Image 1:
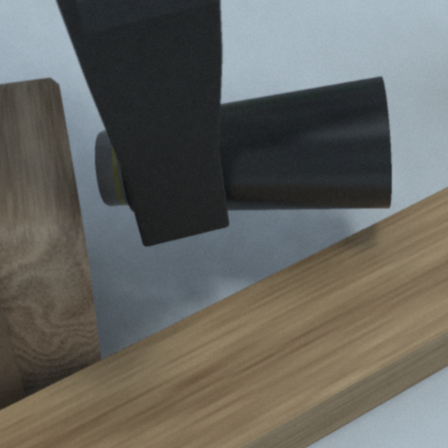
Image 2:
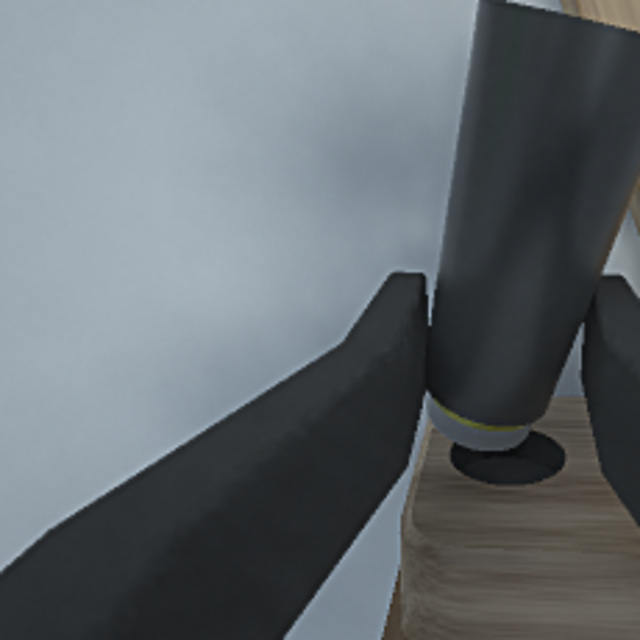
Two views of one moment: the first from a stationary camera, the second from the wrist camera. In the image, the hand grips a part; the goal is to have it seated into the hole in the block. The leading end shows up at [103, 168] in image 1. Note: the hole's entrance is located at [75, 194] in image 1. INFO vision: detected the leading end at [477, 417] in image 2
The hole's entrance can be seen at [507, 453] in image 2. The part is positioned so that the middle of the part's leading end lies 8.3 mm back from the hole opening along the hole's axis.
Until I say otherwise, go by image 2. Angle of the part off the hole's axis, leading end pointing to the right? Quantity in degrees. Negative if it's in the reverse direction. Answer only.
-13
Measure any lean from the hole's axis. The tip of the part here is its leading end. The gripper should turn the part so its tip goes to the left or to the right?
So the tip goes to the right.
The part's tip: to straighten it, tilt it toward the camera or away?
Toward, by 9°.
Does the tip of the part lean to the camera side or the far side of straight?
It leans to the far side, by 9°.
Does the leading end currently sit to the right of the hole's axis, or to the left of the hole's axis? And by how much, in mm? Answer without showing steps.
5.7 mm left
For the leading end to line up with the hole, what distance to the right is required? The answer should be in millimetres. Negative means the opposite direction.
+5.7
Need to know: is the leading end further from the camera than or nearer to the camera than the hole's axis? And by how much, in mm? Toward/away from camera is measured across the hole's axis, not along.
2.1 mm nearer
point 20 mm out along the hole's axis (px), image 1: [152, 183]
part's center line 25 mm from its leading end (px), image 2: [509, 297]
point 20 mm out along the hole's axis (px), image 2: [508, 354]
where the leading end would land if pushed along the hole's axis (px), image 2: [477, 458]
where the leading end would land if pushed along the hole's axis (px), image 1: [71, 173]
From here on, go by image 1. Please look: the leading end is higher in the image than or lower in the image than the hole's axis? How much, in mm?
5.5 mm higher
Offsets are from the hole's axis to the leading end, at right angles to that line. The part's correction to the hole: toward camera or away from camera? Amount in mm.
Toward camera, 2.5 mm.
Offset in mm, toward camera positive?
-2.5 mm
